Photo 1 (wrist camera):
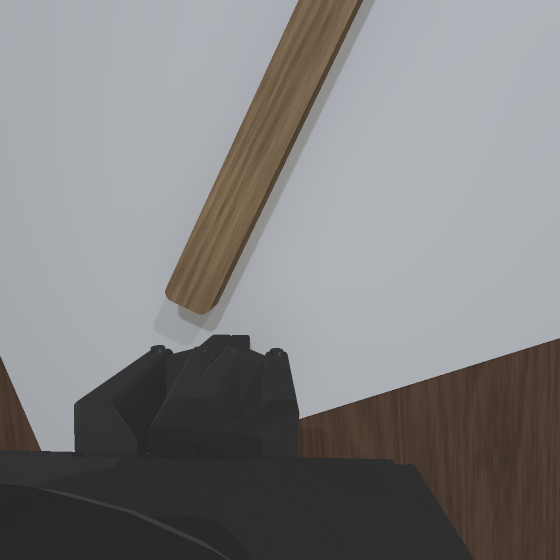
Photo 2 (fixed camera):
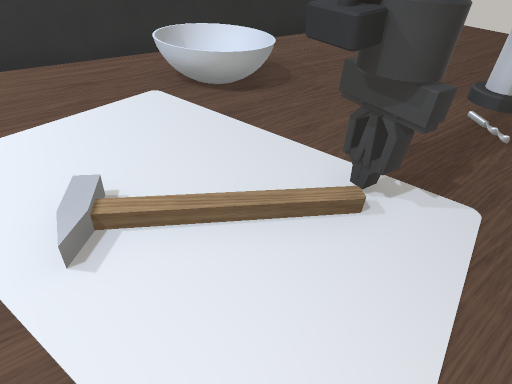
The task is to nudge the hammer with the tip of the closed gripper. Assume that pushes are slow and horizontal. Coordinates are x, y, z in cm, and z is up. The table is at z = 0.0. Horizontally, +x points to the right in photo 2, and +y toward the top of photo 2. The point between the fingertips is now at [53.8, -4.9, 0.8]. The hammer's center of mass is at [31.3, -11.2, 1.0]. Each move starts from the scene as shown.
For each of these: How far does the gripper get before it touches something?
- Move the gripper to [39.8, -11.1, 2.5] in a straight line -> About 1.0 cm
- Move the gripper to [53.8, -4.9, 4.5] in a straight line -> All the way
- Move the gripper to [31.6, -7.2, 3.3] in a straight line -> All the way
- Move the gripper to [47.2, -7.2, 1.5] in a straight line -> About 1.2 cm
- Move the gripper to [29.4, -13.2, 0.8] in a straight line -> About 1.0 cm
